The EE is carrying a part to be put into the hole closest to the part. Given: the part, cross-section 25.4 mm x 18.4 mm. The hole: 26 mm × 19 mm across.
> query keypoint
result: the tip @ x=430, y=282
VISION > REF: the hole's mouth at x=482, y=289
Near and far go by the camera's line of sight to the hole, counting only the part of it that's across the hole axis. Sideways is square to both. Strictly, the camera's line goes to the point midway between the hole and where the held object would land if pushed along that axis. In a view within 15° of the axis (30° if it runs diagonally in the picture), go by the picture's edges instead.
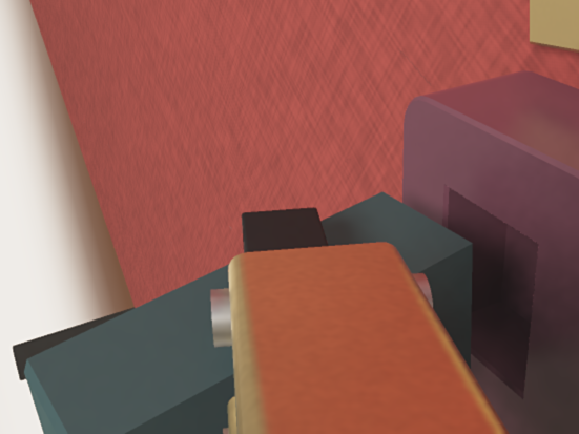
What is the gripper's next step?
Tilt the part's back end 7.9 degrees up in the image and 2.7 degrees away from the camera, pivoting on its tip. Shift the part 3.5 mm down in the image and 2.5 mm towards the camera. Then slide it straight in.
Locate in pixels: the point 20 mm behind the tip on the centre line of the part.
x=327, y=340
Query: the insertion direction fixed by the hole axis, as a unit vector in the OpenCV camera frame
[0.91, -0.21, 0.36]
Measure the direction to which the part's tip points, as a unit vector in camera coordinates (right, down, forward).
[0.84, -0.32, 0.44]
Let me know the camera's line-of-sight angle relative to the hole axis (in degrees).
56.2
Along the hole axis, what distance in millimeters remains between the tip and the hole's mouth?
6.7 mm
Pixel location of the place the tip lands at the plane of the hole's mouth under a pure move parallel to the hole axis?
x=464, y=270
